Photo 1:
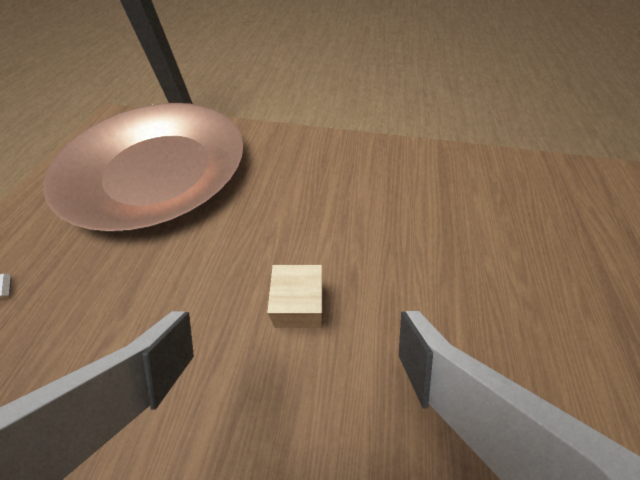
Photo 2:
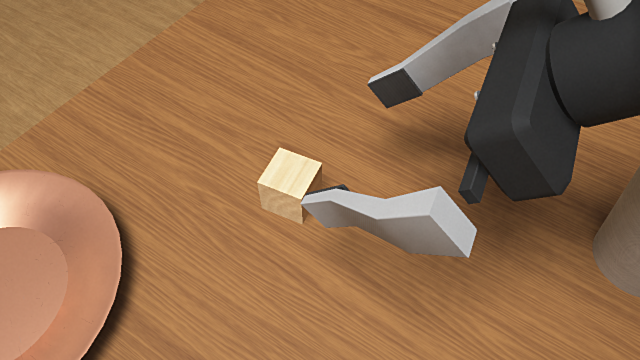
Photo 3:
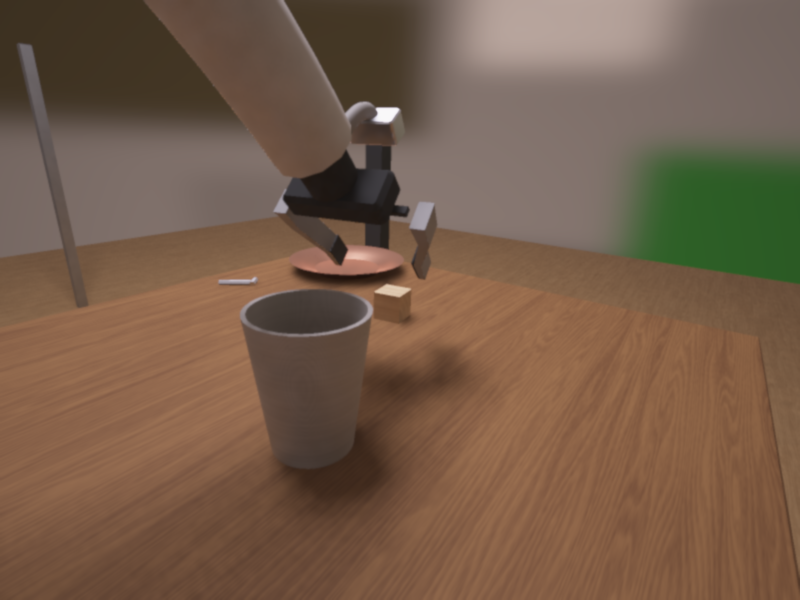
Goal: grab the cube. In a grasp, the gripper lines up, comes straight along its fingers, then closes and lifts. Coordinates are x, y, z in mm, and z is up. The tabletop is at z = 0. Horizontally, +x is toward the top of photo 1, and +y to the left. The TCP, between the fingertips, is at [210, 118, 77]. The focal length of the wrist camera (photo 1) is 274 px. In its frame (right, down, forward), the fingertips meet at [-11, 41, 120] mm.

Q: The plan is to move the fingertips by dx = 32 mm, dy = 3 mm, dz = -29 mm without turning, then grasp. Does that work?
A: No.

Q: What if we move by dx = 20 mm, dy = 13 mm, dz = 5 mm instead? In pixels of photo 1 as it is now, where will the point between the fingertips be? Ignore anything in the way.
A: [269, 286]

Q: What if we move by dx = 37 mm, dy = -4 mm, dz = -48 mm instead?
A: [309, 295]
